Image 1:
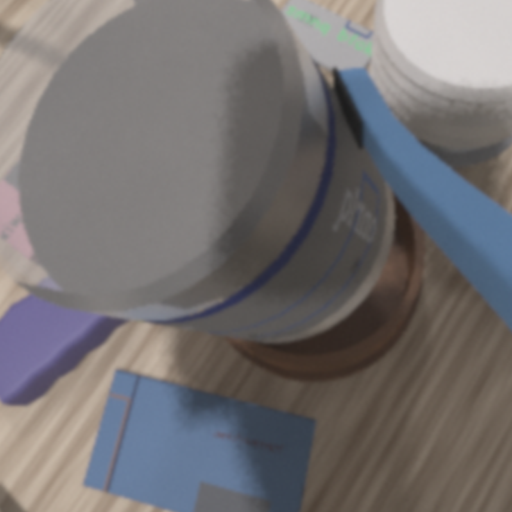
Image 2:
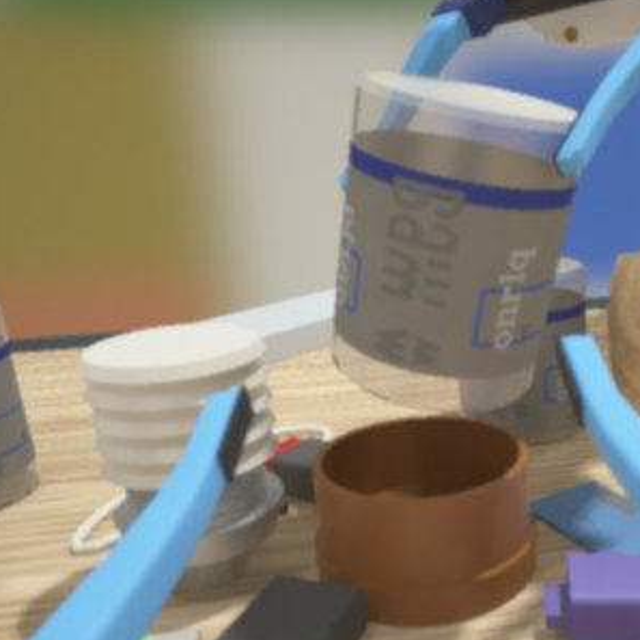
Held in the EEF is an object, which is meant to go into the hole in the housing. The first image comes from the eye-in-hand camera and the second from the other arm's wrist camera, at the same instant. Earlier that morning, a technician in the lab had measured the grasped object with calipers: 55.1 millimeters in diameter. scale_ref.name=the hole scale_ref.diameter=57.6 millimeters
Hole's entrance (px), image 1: [305, 243]
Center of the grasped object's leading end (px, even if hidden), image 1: [276, 219]
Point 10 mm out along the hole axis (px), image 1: [303, 233]
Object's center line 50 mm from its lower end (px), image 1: [178, 155]
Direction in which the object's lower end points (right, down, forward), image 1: [0.38, 0.33, 0.87]
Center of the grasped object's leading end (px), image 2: [431, 366]
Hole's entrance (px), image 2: [421, 453]
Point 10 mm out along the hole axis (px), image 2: [419, 421]
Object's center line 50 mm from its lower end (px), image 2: [461, 183]
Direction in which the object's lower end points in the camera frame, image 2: [-0.18, 0.87, 0.46]
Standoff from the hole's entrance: 27.1 mm
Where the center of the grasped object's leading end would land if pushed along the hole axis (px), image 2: [436, 457]
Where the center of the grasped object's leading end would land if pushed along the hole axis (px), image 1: [284, 247]
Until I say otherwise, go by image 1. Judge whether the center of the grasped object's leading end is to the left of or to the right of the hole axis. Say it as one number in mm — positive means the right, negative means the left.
-5.5
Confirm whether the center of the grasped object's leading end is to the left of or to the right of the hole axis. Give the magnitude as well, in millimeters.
Left, 5.5 mm
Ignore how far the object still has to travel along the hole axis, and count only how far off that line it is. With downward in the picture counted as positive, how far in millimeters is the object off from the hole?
+1.0 mm
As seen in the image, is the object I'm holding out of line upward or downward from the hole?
downward
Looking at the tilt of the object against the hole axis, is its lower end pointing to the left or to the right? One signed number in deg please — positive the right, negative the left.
14
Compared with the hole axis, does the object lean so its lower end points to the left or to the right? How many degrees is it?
Right, 14°
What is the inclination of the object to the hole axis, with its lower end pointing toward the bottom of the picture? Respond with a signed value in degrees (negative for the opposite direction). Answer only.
-3
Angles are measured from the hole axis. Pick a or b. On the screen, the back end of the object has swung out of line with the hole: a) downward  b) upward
a
